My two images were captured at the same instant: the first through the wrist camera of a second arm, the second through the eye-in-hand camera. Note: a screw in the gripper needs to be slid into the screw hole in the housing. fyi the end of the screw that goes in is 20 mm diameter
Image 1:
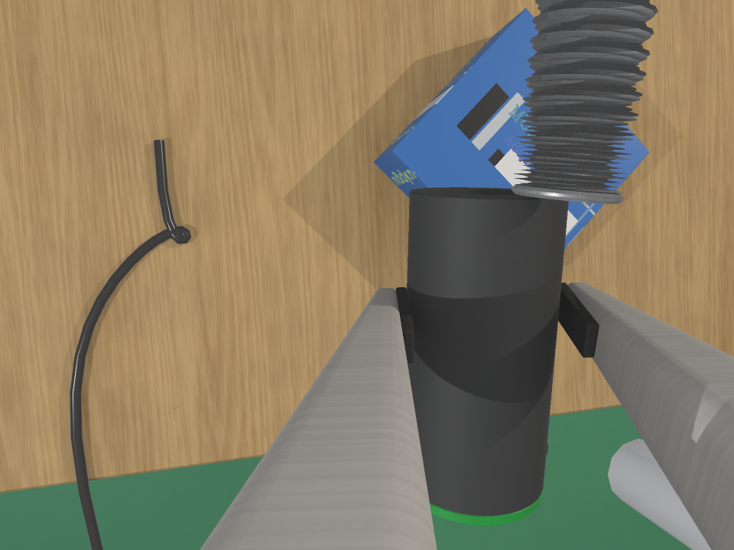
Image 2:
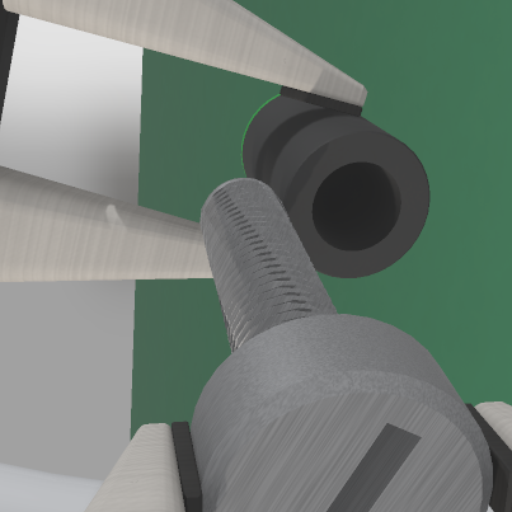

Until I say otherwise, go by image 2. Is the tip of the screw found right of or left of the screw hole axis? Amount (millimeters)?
left, 27.4 mm

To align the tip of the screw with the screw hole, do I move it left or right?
right

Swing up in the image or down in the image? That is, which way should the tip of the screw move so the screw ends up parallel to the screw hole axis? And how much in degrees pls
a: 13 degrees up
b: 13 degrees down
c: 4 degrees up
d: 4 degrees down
d

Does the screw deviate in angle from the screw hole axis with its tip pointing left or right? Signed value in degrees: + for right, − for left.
1

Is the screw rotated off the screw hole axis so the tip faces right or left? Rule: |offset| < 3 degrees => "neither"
neither

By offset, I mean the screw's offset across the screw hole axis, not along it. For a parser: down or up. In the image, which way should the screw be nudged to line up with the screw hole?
up

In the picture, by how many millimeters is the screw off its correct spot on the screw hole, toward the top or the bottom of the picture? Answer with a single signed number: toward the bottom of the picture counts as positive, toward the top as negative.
+1.8 mm
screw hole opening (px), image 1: (487, 191)
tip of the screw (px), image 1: (565, 198)
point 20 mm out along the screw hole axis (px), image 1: (492, 100)
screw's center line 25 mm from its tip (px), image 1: (587, 52)
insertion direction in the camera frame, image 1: [-0.01, 0.98, 0.21]
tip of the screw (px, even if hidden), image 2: (241, 217)
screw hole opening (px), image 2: (356, 207)
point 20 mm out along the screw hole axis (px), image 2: (379, 229)
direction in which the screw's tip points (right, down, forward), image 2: [-0.03, -0.51, 0.86]
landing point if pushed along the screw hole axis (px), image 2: (241, 216)
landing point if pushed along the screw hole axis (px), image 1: (564, 202)

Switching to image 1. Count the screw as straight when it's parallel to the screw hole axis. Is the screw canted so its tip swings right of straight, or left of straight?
Left
